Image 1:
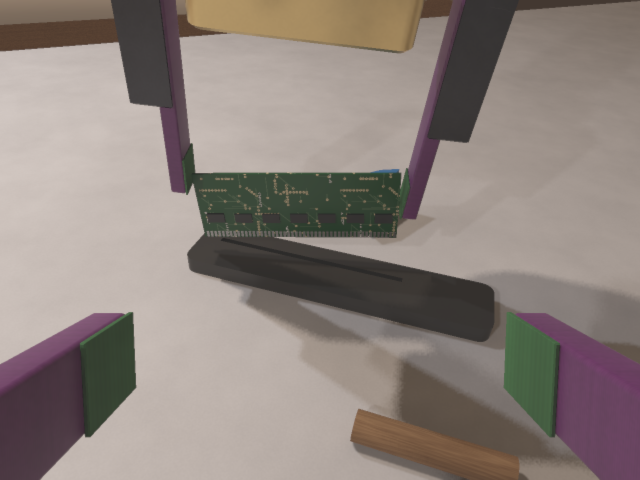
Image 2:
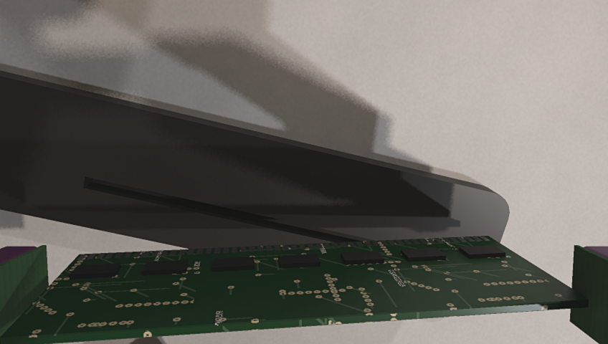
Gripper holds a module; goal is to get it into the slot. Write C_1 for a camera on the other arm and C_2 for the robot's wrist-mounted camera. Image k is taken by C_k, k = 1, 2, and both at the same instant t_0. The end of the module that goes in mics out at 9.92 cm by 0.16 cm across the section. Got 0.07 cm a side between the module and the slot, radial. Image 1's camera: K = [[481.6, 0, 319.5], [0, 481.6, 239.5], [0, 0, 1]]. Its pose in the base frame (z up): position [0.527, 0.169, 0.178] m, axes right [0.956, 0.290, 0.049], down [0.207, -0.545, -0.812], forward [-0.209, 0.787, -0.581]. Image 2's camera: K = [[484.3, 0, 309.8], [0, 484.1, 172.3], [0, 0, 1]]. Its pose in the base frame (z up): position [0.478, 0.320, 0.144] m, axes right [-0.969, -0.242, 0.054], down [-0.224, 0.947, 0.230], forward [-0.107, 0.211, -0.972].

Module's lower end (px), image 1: (299, 236)
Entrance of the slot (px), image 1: (308, 258)
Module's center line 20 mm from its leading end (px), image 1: (297, 204)
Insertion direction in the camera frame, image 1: [-0.05, 0.81, 0.58]
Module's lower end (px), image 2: (295, 247)
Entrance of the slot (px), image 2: (275, 224)
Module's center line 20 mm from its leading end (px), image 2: (305, 280)
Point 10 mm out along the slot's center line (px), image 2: (274, 237)
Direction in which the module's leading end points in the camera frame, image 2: [-0.13, -0.18, 0.97]
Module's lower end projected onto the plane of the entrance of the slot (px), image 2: (293, 228)
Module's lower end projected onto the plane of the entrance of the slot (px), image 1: (299, 256)

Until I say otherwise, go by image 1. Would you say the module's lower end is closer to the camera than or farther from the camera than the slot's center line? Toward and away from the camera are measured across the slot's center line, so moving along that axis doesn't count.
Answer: Farther

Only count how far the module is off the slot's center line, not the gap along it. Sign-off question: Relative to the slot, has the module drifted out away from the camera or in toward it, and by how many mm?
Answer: Out away from the camera, 1.7 mm

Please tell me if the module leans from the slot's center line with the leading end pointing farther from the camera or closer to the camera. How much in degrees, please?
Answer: 2° farther

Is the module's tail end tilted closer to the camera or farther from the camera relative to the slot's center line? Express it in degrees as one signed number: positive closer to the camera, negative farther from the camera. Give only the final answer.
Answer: 2

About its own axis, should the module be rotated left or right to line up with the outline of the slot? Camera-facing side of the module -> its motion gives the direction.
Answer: Left

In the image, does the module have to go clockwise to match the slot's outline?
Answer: Yes.

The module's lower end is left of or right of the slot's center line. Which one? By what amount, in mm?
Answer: 4.8 mm left

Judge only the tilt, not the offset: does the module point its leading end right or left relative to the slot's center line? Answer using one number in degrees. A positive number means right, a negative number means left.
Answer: 5

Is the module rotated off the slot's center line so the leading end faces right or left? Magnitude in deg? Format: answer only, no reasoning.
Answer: 5° right

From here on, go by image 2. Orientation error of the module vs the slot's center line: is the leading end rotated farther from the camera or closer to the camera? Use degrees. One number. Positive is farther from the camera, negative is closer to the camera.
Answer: 3
